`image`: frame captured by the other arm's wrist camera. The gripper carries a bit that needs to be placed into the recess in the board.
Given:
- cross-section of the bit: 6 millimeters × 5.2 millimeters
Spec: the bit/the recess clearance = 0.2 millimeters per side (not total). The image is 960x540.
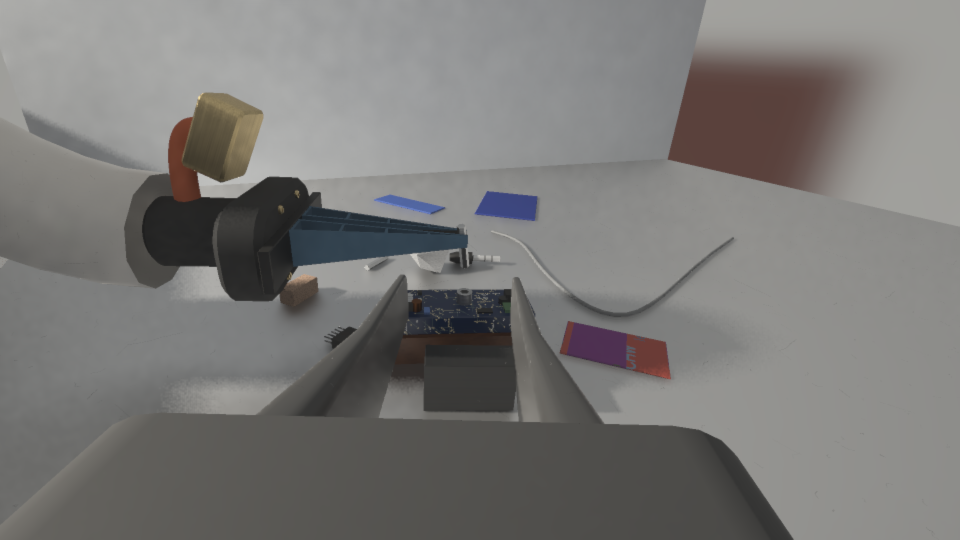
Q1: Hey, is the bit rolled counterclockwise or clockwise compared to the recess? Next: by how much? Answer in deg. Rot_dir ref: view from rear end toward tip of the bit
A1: Hard to tell from this view: somewhere between 16° clockwise and 38° counterclockwise. I'd look again from closer, or from another side.

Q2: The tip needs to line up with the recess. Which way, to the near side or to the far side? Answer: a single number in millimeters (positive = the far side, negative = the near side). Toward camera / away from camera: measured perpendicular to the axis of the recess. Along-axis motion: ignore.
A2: -3

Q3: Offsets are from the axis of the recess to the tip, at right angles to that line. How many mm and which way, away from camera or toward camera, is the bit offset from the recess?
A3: 3 mm away from the camera.

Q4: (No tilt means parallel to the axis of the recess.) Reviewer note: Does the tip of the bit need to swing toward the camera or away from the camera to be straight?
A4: The tip needs to swing 11° toward the camera.

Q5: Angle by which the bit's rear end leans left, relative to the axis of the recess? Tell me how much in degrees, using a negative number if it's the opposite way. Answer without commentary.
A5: +7
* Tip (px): (465, 266)
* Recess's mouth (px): (464, 291)
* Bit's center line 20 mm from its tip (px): (462, 241)
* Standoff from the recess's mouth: 18 mm
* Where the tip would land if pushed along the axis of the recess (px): (463, 289)
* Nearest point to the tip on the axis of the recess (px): (465, 267)
